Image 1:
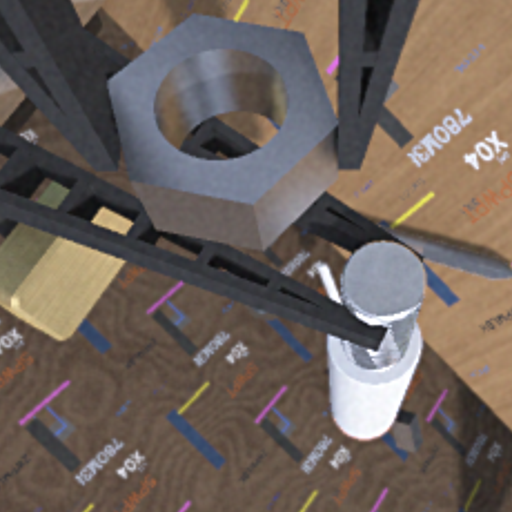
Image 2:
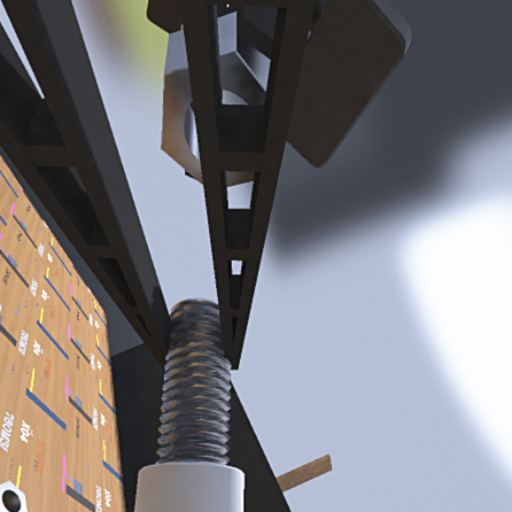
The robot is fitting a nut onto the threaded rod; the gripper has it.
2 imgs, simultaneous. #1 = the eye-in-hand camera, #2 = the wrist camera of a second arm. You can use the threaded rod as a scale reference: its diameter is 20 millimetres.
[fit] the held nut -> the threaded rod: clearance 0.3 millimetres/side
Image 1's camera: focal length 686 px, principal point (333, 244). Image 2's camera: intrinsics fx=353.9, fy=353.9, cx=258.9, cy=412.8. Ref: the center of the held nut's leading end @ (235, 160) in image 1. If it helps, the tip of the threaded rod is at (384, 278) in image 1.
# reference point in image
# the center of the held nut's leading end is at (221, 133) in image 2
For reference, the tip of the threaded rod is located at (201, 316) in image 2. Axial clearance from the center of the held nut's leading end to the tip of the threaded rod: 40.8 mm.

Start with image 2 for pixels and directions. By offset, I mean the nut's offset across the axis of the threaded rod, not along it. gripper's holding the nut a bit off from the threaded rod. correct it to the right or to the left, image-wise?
to the left
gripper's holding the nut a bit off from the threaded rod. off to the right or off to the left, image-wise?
to the right
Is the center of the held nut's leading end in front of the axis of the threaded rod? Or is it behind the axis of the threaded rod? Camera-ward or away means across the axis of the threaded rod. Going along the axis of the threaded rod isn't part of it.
In front
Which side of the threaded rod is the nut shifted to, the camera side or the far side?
The camera side, 29 mm.
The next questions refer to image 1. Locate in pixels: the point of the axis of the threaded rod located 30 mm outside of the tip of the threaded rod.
(393, 220)
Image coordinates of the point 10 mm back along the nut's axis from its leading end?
(227, 128)
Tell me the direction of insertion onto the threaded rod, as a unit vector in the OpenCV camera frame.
[0.01, 0.41, 0.91]
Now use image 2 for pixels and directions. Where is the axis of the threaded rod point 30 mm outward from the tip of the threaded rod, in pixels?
(205, 242)
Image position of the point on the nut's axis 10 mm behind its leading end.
(221, 110)
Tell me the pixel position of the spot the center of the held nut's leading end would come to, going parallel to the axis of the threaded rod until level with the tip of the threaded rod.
(216, 247)
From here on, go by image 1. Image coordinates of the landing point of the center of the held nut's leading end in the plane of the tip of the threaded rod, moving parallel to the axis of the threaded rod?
(260, 251)
